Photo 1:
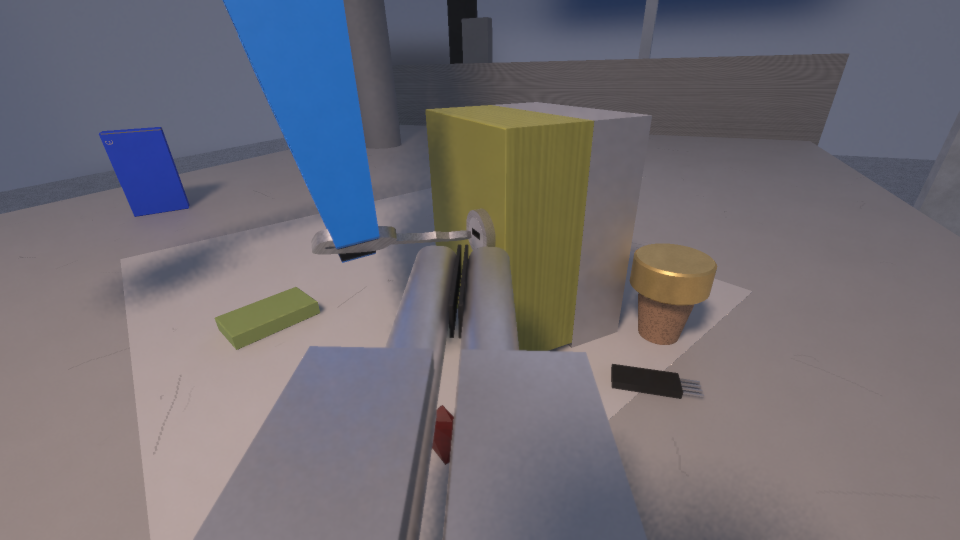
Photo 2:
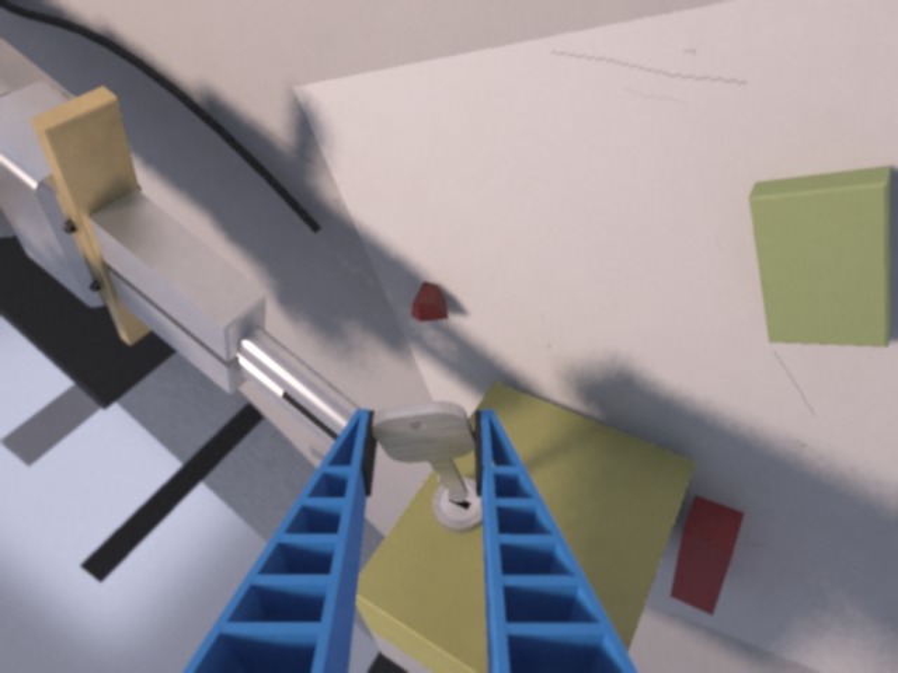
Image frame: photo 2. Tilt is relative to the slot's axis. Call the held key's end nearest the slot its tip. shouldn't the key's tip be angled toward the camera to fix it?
yes
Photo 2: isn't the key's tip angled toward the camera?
no
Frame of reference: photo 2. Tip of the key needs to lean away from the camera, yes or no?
No
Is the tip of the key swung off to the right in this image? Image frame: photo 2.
Yes.
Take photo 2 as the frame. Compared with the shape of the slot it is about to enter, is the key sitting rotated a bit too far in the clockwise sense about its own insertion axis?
No
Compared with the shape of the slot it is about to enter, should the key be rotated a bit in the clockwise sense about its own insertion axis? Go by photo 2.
Yes
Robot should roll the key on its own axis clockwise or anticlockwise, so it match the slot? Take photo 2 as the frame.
clockwise
